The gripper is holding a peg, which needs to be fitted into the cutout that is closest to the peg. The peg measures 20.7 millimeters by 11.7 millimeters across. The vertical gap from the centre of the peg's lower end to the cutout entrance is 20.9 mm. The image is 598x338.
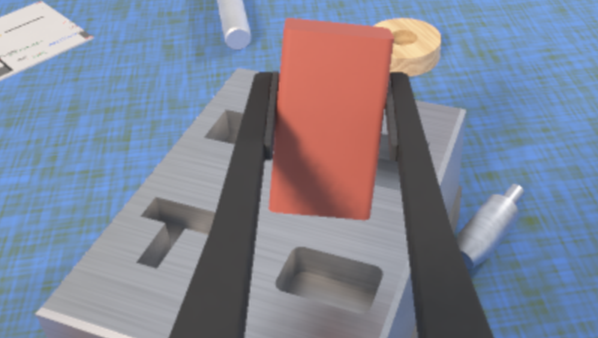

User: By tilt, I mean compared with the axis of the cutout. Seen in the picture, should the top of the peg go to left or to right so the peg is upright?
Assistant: left

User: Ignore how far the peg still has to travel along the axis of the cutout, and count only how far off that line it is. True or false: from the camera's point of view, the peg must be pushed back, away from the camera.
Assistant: False

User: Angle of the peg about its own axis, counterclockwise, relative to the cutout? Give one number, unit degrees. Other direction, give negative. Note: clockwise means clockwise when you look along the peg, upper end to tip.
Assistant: +21

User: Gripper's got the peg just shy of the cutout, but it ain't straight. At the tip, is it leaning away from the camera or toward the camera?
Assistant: Toward

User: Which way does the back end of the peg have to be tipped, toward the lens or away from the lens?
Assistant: Toward the lens
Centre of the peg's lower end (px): [319, 203]
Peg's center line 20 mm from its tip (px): [329, 113]
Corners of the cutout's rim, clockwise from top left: [294, 244], [386, 268], [367, 316], [271, 288]
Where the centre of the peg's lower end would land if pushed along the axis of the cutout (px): [324, 268]
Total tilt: 22 deg
